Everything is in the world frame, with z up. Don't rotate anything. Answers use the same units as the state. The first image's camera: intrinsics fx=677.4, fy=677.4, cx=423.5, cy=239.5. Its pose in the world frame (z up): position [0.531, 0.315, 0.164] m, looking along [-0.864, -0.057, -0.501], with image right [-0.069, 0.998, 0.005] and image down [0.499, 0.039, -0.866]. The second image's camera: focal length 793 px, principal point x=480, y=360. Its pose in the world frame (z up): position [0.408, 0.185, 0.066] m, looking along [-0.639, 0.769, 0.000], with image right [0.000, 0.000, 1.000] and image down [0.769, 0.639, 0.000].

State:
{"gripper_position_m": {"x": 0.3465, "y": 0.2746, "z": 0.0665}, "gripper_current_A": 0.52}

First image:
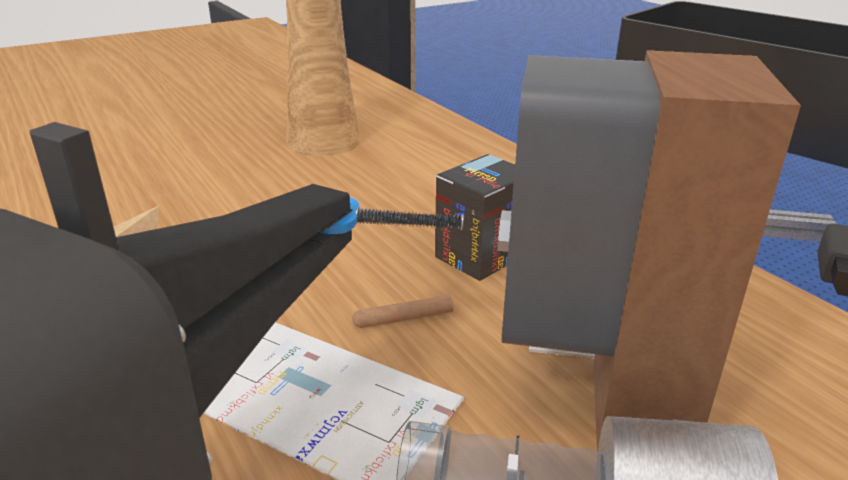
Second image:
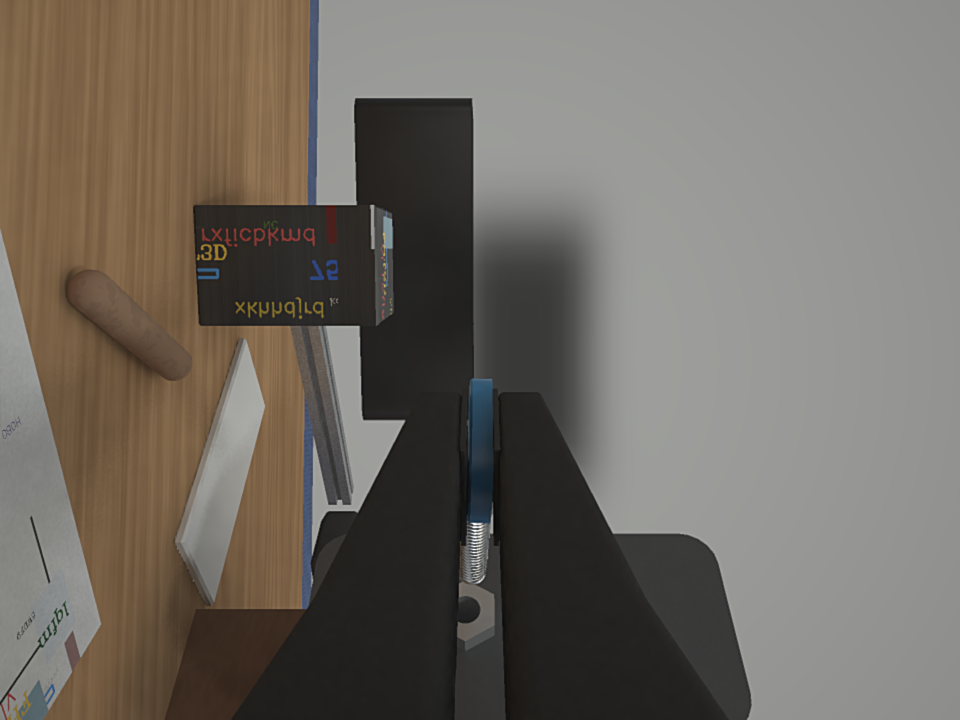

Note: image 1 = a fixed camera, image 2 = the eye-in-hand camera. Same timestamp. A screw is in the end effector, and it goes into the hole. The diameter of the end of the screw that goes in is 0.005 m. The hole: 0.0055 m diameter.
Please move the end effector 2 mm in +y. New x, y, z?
{"x": 0.3465, "y": 0.2766, "z": 0.0665}
